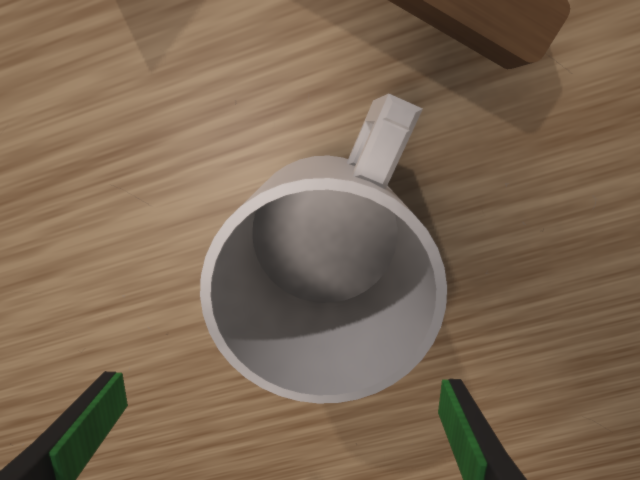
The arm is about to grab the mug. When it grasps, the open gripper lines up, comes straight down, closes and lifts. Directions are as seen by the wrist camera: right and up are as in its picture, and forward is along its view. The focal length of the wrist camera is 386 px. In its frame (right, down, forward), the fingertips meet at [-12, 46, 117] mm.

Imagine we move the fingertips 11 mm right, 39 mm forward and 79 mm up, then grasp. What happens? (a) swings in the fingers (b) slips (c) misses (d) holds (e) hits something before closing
d

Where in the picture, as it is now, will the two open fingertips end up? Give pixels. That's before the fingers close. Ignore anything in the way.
[200, 157] and [435, 160]

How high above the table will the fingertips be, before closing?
36 mm

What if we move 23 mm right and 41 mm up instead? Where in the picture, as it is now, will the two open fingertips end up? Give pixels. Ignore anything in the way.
[201, 254] and [515, 259]

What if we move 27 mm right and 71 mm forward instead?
[255, 332] and [450, 336]

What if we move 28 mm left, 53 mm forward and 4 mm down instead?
[122, 350] and [337, 355]

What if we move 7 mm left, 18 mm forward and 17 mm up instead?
[131, 320] and [403, 326]

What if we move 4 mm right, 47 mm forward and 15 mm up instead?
[190, 310] and [413, 315]

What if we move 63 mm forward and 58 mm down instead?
[194, 461] and [398, 466]

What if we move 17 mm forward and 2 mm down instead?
[151, 374] and [423, 380]

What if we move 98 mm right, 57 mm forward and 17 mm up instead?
[406, 303] and [619, 306]
